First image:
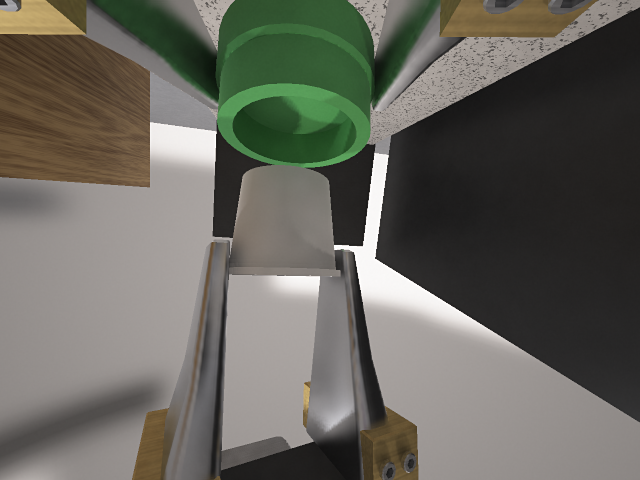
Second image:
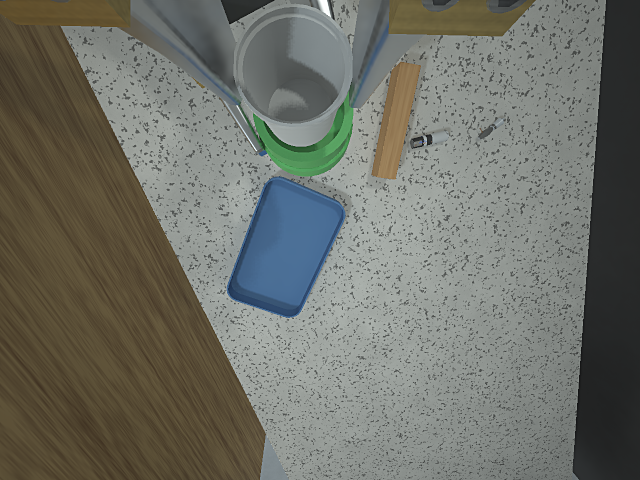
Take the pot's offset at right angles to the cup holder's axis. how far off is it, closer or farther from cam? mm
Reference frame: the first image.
farther, 6 mm

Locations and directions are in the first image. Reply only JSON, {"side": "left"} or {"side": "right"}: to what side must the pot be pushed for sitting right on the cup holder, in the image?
{"side": "right"}

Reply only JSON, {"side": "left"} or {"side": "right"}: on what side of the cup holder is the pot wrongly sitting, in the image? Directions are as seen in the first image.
{"side": "left"}
